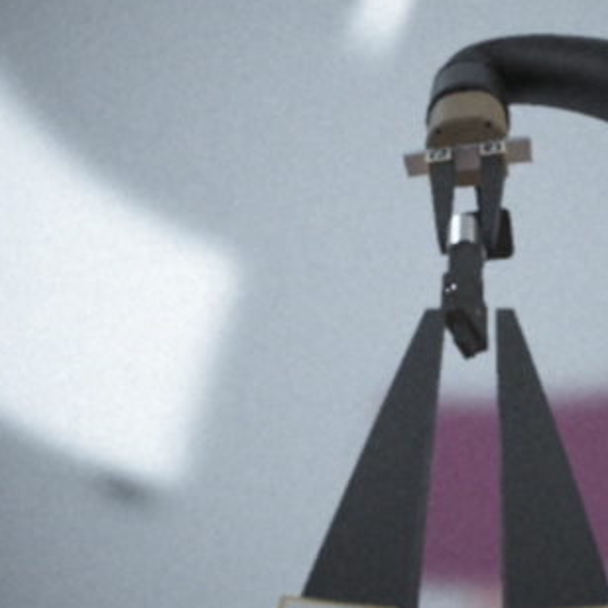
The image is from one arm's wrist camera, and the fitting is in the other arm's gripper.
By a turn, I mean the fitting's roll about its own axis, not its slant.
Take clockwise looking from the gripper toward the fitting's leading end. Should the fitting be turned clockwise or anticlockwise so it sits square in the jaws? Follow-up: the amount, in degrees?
15.9° anticlockwise
